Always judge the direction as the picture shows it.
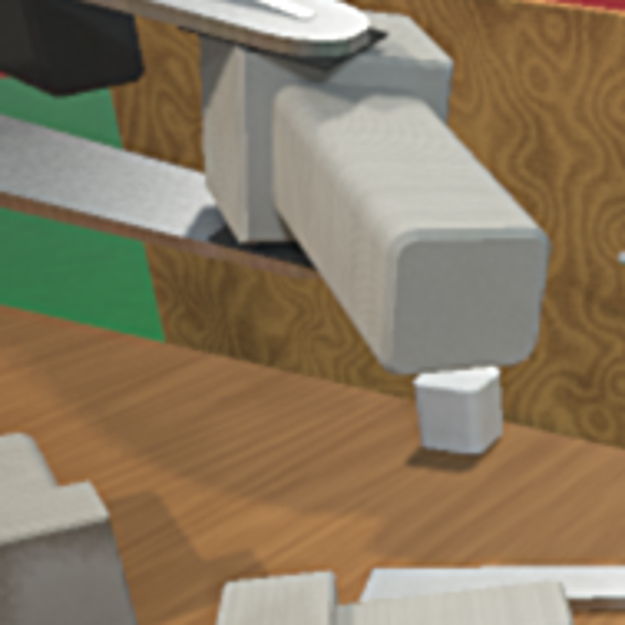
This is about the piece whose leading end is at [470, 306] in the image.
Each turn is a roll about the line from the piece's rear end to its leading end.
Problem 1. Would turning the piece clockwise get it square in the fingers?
No
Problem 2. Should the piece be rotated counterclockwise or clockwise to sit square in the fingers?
Counterclockwise
